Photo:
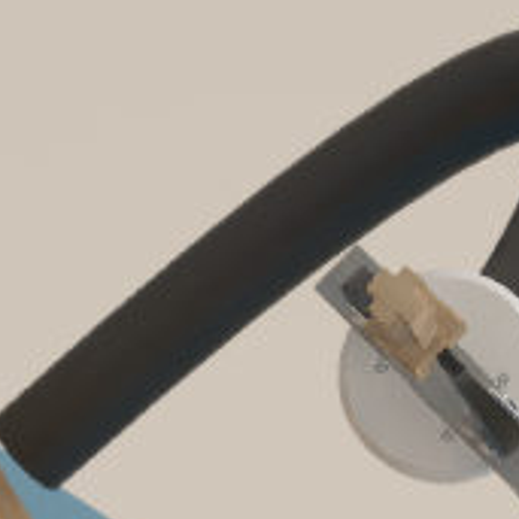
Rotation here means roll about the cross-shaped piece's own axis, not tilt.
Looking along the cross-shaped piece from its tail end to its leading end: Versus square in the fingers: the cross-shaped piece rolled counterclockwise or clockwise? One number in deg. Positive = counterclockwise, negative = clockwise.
-4
